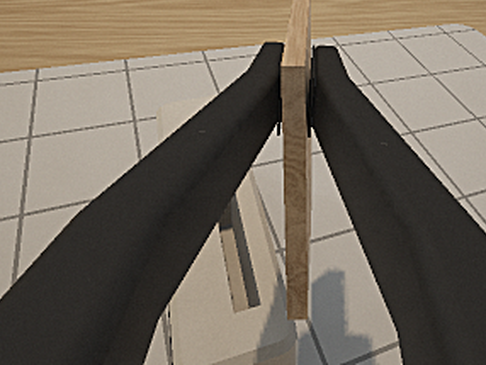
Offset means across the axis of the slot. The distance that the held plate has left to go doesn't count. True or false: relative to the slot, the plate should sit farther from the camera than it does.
True
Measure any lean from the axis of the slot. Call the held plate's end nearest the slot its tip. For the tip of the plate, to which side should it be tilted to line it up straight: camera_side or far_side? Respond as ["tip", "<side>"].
["tip", "far_side"]
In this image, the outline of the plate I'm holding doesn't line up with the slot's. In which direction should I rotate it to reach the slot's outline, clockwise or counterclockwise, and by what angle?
Counterclockwise, 19°.
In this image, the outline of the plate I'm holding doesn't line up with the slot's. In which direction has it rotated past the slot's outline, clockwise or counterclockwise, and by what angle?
Clockwise, 19°.
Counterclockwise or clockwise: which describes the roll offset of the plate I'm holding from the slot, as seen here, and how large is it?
Clockwise, 19°.
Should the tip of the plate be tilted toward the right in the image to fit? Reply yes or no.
no
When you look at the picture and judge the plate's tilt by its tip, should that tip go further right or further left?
The tip should go further left.
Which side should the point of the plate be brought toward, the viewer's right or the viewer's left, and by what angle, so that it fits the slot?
The viewer's left, 2°
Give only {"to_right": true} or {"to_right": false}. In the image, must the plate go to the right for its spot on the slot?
{"to_right": false}
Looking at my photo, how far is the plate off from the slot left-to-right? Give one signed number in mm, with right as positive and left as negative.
+20 mm
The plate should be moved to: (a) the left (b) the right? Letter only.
a
